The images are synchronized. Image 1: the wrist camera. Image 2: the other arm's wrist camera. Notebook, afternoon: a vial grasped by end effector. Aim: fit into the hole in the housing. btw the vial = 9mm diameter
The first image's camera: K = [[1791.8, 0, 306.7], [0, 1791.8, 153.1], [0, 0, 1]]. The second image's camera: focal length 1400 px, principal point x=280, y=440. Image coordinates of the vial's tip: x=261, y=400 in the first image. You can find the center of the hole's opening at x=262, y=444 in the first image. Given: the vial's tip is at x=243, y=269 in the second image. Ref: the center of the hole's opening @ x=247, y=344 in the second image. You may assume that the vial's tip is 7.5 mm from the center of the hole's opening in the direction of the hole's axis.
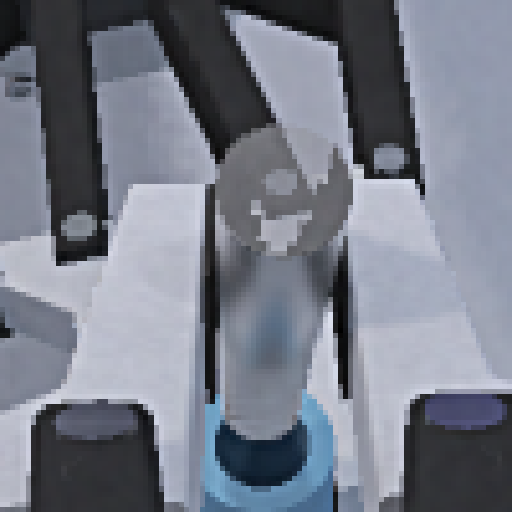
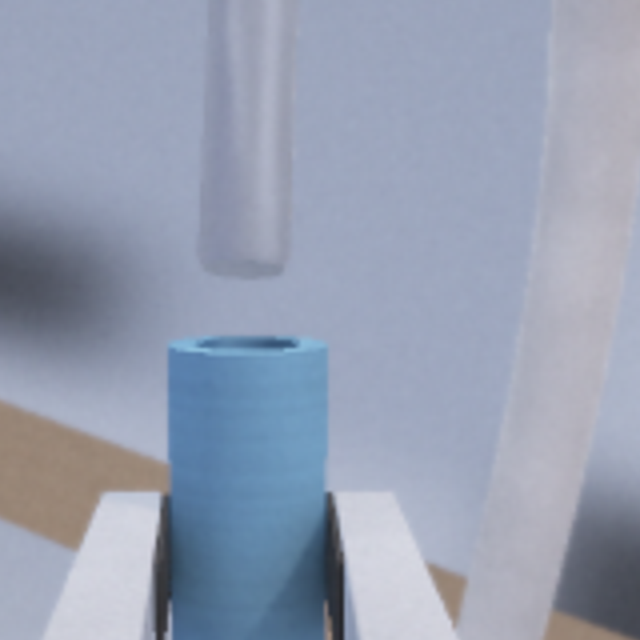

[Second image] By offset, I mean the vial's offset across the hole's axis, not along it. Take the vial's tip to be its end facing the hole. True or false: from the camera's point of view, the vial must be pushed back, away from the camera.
True

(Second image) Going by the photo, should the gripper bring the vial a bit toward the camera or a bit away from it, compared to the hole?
A bit away from the camera, 1 mm.

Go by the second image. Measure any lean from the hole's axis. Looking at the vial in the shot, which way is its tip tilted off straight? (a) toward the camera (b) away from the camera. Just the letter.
a

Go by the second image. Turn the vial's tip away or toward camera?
away

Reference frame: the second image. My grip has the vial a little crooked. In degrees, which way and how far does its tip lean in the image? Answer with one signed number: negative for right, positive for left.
2°

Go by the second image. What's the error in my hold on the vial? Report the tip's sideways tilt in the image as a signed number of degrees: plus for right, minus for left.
-2°
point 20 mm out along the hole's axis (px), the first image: x=259, y=356
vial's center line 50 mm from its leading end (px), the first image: x=273, y=294
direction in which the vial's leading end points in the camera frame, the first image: [-0.04, 0.30, 0.95]
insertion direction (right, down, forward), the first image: [-0.01, 0.57, 0.82]
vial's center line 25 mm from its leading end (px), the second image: x=252, y=24
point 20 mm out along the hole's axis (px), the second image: x=246, y=139
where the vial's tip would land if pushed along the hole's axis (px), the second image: x=243, y=345
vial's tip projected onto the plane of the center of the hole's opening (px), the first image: x=262, y=431

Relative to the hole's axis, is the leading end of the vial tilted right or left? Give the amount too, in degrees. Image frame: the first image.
left, 1 degree
